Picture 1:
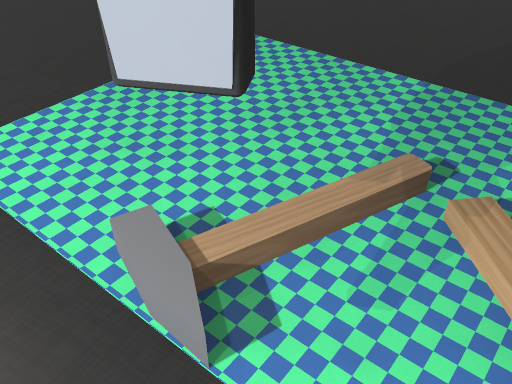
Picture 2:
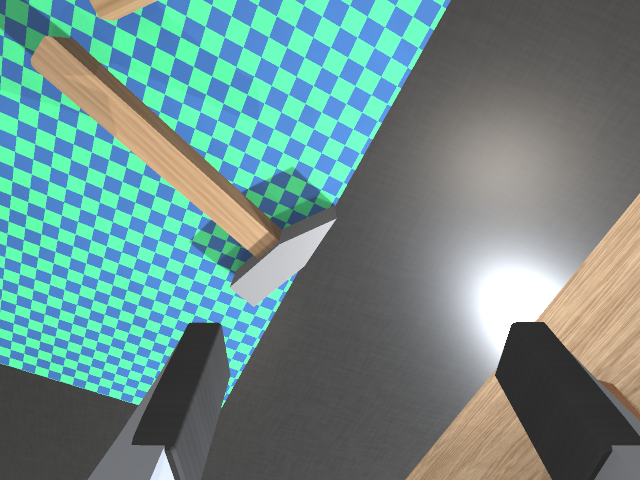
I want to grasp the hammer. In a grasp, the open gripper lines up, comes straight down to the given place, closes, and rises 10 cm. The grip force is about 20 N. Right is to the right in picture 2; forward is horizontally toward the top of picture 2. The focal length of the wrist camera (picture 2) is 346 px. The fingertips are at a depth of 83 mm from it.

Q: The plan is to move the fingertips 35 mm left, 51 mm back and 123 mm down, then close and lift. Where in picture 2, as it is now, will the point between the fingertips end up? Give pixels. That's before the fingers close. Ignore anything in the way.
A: (281, 262)

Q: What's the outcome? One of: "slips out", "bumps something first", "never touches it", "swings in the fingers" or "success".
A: success
